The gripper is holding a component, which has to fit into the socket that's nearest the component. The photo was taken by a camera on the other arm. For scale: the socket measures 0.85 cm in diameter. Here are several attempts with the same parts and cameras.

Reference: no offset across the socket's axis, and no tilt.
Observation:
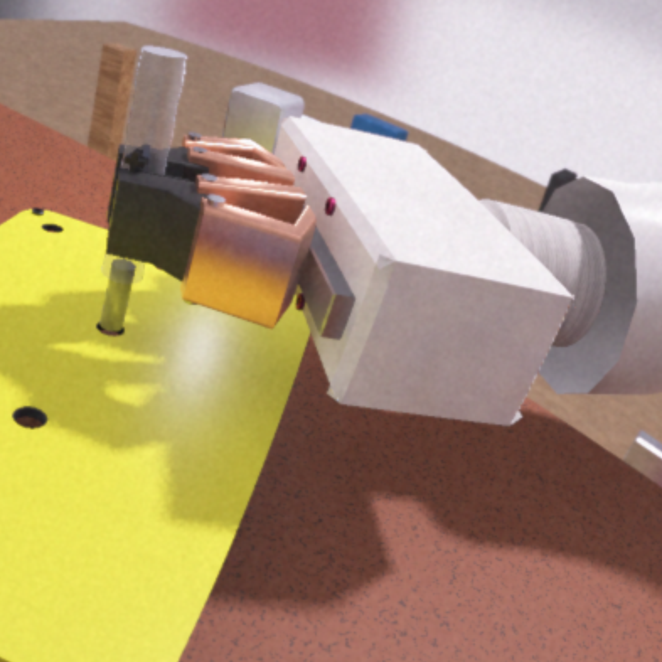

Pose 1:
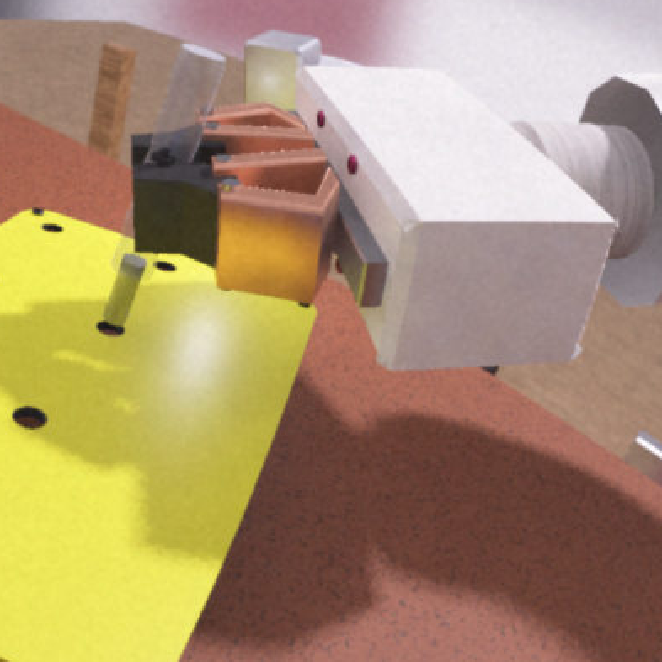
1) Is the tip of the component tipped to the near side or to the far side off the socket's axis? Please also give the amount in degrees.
far side, 2°
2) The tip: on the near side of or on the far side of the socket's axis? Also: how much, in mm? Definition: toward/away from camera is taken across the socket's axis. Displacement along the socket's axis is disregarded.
near side, 1 mm
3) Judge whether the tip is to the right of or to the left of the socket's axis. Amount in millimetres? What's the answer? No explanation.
0 mm
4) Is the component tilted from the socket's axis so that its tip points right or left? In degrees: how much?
left, 7°
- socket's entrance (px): (110, 328)
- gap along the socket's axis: 4 mm

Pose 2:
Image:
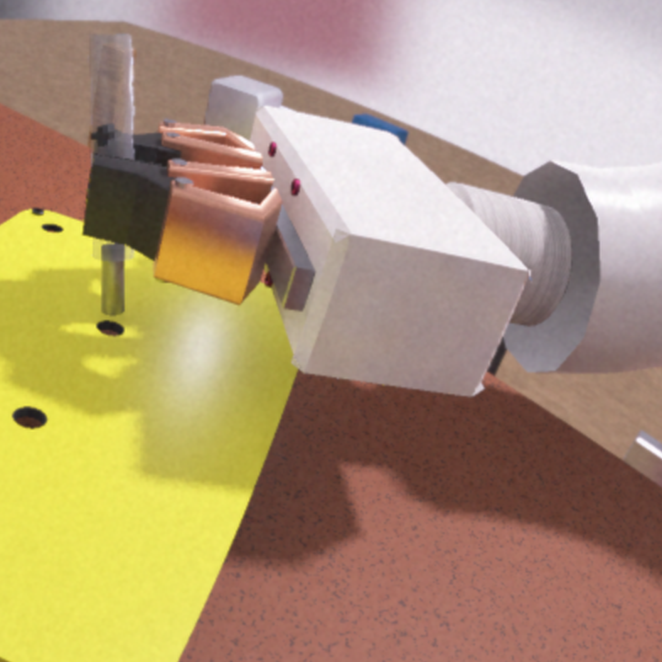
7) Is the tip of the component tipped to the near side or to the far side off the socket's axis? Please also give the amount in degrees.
near side, 9°
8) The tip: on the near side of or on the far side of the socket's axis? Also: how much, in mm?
far side, 6 mm
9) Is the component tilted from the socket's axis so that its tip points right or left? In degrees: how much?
right, 11°
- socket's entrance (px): (110, 328)
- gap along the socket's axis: 3 mm

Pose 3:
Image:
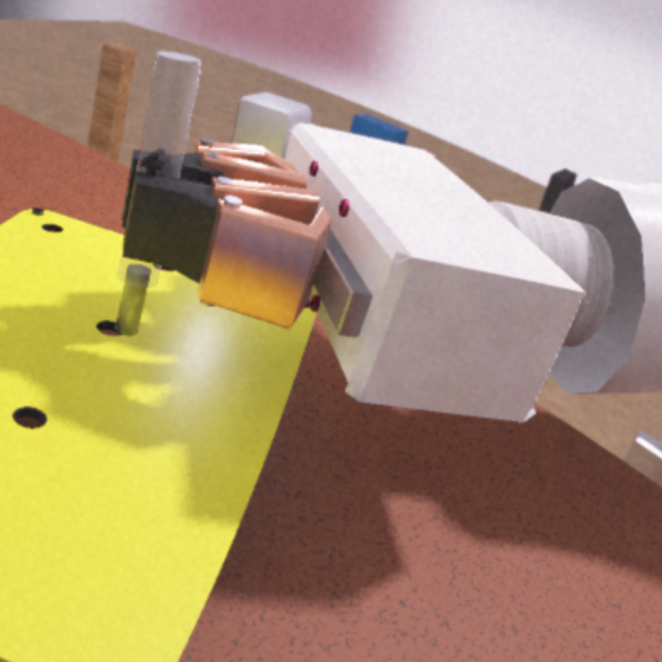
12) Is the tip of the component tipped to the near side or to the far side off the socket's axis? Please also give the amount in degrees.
near side, 1°
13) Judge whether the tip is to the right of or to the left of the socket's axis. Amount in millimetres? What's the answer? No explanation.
right, 5 mm
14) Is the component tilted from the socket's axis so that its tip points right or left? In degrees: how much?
right, 1°
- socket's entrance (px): (110, 328)
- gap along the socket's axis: 0 mm

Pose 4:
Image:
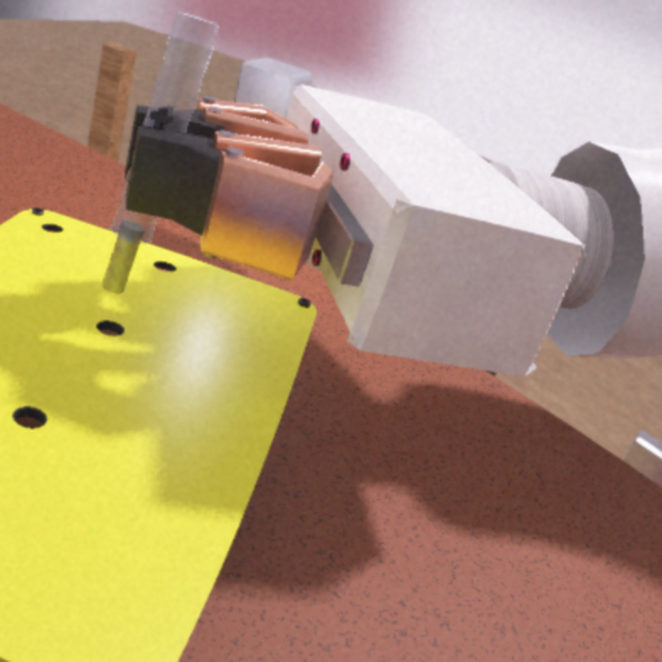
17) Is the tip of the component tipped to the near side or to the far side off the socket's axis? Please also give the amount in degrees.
near side, 5°
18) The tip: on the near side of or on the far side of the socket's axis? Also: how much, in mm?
far side, 5 mm
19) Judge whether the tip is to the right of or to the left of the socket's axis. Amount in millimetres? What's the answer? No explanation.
left, 2 mm
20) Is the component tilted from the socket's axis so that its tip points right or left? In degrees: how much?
left, 7°
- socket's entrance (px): (110, 328)
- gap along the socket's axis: 11 mm

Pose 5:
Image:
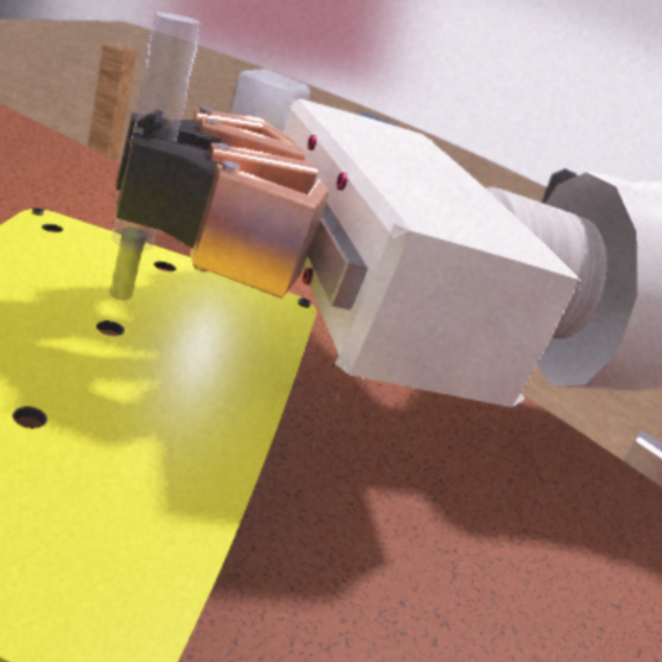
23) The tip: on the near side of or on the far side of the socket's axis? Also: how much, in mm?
far side, 3 mm
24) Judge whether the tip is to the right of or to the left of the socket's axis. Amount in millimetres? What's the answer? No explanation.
right, 1 mm
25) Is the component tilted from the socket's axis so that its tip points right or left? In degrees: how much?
left, 1°
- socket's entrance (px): (110, 328)
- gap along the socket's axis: 10 mm

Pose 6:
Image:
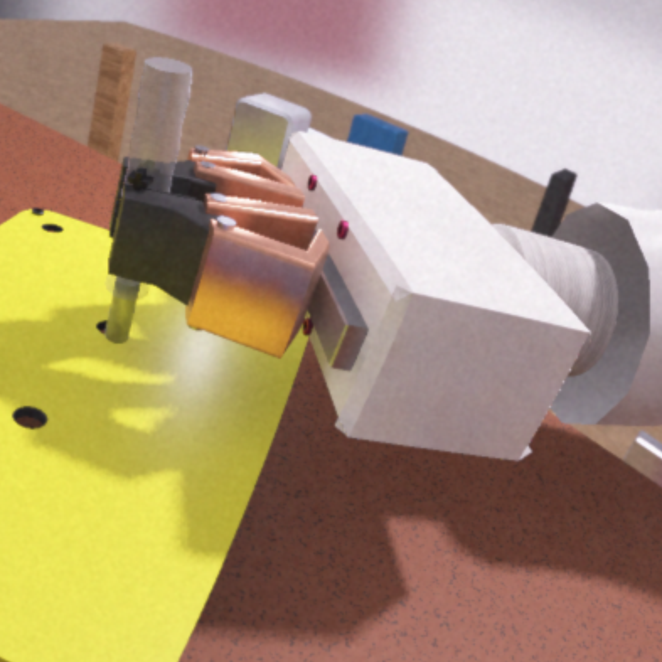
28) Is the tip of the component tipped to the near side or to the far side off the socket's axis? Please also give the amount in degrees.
far side, 6°
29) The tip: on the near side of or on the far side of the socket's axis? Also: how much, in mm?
near side, 5 mm
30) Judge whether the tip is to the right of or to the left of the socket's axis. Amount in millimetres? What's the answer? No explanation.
right, 2 mm
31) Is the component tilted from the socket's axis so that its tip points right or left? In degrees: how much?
0°
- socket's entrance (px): (110, 328)
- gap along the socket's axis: 1 mm

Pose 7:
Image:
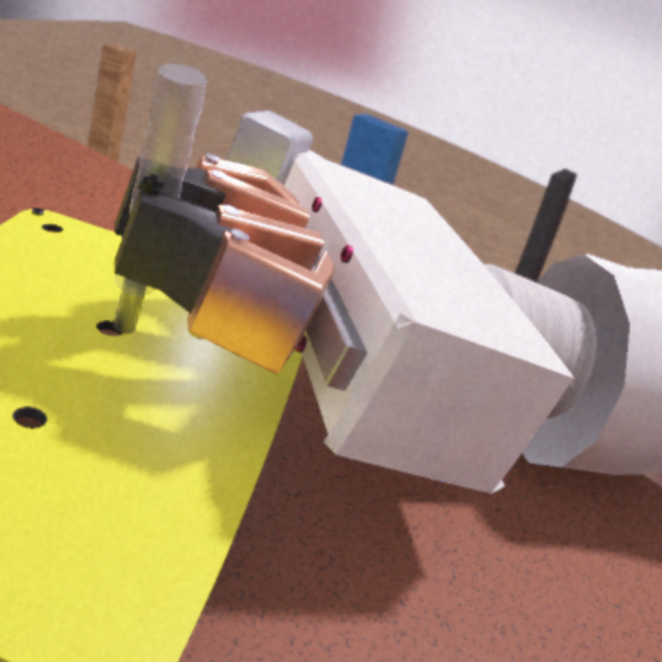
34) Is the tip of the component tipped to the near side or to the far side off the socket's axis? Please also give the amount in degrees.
far side, 12°
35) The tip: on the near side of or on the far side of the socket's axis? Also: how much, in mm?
far side, 1 mm
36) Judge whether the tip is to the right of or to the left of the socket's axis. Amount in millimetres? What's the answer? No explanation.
right, 4 mm
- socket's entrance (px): (110, 328)
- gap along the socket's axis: 1 mm
